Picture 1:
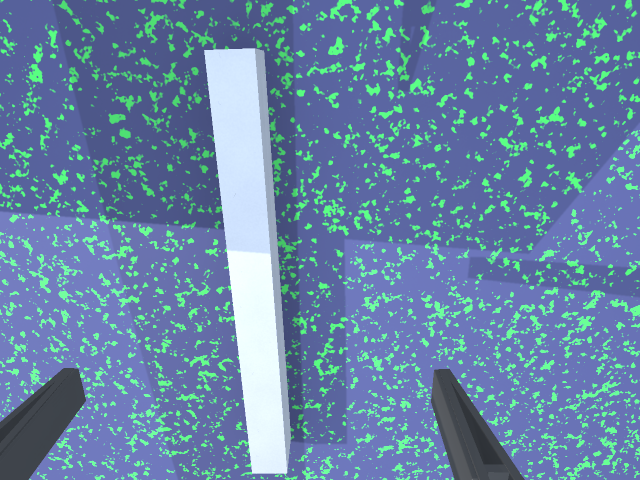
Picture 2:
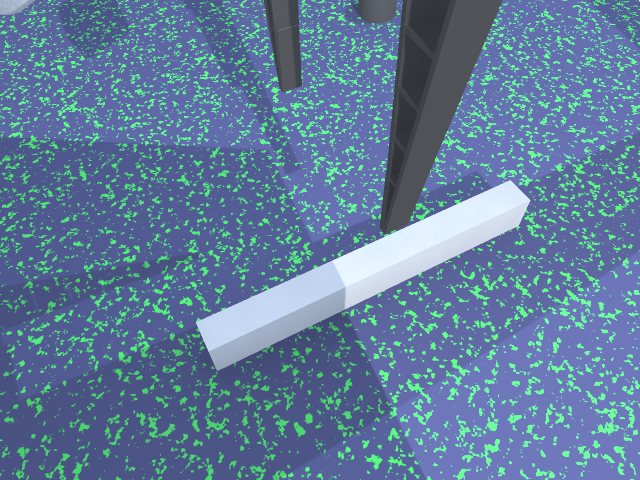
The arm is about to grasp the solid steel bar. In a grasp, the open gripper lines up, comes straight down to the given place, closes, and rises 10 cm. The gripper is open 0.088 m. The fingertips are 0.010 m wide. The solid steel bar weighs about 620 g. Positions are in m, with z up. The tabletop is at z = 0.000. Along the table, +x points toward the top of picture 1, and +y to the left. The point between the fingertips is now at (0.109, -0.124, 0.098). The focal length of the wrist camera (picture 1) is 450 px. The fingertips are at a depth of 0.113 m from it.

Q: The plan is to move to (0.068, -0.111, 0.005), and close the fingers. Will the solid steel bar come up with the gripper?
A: Yes

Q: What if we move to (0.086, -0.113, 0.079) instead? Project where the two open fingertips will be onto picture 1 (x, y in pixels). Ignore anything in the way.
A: (90, 404) and (373, 405)

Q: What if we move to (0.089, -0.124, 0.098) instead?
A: (96, 443) and (425, 445)

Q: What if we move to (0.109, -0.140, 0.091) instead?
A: (152, 369) and (486, 370)

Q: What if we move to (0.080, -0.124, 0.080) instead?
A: (129, 422) and (411, 423)

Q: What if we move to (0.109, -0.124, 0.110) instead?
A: (56, 419) and (443, 421)
